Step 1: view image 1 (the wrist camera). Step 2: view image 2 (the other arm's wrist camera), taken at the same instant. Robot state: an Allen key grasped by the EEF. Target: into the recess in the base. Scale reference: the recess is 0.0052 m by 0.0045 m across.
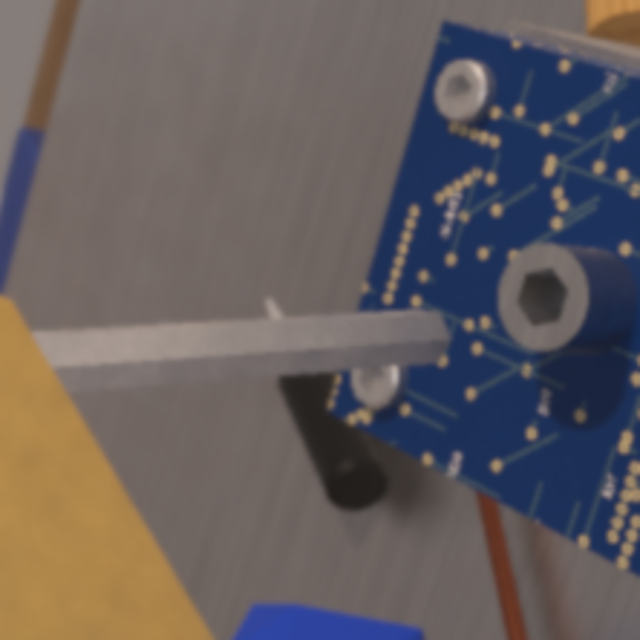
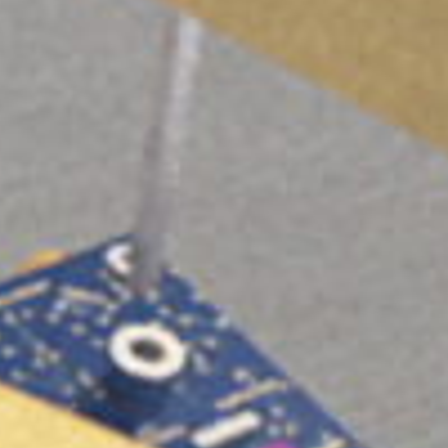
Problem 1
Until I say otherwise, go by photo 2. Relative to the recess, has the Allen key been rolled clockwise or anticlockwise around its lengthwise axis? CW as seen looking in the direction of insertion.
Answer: clockwise
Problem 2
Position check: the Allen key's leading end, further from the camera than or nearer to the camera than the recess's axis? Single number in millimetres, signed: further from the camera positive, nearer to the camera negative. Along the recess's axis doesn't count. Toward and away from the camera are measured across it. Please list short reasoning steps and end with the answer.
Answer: Photo 2: leading end at [142, 285], recess at [147, 350]
Photo 1: leading end at [430, 336], recess at [542, 297]
Let g be the gap along the axis, d the offset away from photo 2's camera, and s the offset to the right in photo 2
s ≈ -2.5 mm
In photo 2 it looks 7.2 mm out along the axis: 0.76 g + 0.65 d = 7.2
In photo 1 it looks 3.8 mm across the axis (down is positive): -0.89 d - 0.45 s = 3.8
Solving: g = 12.0 mm, d = -3.0 mm
=> -3.0
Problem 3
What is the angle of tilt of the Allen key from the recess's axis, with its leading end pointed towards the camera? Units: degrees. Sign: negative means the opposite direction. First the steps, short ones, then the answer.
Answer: Leading end at [142, 285]
30 mm back along its center line: [172, 85]
If it were straight, that would be at [193, 77]
The difference has a component of 11.5 px nearer to the camera
At about 5.26 px/mm, that's 11.5 / 5.26 = 2.2 mm
Its tail end leans asin(2.2 / 30) = 4° that way, so its leading end points further from the camera
=> -4
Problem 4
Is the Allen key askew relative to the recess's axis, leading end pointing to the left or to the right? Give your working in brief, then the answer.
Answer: Leading end at [142, 285]
30 mm back along its center line: [172, 85]
If it were straight, that would be at [193, 77]
The difference has a component of 18.4 px to the left
At about 9.19 px/mm, that's 18.4 / 9.19 = 2.0 mm
Its tail end leans asin(2.0 / 30) = 4° that way, so its leading end points to the right
=> right
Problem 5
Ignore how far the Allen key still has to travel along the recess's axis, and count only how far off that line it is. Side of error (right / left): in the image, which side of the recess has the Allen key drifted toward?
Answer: Left
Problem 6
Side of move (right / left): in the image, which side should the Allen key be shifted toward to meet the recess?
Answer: Right
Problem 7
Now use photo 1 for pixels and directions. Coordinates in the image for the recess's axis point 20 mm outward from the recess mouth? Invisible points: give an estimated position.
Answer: [375, 282]
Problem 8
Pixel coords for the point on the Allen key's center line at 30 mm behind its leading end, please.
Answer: [137, 356]
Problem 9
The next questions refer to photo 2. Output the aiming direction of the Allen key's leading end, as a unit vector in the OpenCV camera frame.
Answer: [-0.07, 0.70, 0.71]
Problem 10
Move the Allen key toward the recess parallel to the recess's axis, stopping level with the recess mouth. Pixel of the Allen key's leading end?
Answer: [123, 361]
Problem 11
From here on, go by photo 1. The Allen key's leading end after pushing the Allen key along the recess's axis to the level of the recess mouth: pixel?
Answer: [529, 342]
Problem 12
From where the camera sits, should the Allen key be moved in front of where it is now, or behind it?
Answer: in front
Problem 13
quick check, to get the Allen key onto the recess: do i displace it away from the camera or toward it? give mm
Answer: toward the camera, 1.0 mm
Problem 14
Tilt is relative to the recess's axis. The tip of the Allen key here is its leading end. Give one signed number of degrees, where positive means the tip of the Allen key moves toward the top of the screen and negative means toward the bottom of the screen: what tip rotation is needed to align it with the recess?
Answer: -5
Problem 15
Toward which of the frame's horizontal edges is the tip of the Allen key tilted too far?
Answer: Toward the top edge
